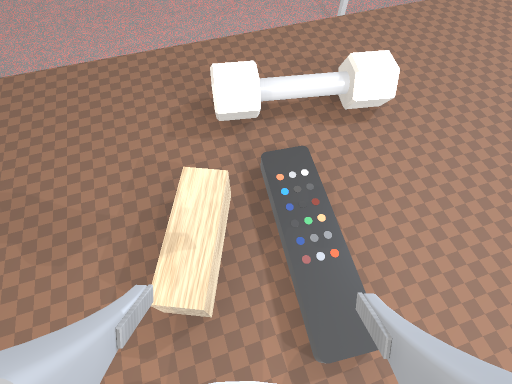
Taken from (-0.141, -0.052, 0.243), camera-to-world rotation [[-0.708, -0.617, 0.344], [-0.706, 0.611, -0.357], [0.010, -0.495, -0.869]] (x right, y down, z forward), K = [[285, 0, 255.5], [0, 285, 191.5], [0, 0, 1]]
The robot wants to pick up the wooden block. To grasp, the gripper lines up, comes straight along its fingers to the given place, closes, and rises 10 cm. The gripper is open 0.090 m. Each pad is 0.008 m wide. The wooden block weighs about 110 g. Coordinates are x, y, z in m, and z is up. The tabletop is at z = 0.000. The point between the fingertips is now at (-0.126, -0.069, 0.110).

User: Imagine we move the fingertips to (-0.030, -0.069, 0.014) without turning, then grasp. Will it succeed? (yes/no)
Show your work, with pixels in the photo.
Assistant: Open fingertips: (122, 231) and (227, 235)
Their height above the table: 0.014 m
Way in: clear.
The fingers overlap it by 0.040 m from their tips.
Width at the pads: 0.038 m
Once gripped, the pads press on it head-on.
Weight: about 110 g
Center of mass: (196, 238)
The pads can hold that.
Answer: yes

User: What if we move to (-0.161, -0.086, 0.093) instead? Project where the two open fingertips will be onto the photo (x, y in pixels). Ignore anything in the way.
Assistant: (238, 326) and (427, 333)

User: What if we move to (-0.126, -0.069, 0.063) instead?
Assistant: (177, 307) and (330, 313)

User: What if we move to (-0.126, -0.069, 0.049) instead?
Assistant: (183, 311) and (325, 316)

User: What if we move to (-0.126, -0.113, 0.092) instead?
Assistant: (229, 240) and (391, 246)

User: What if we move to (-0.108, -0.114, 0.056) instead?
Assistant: (217, 239) and (348, 244)

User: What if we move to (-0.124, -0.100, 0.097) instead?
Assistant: (208, 249) and (379, 256)

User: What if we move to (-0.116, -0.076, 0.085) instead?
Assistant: (169, 278) and (335, 284)

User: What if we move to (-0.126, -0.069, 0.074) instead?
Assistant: (173, 305) and (335, 311)
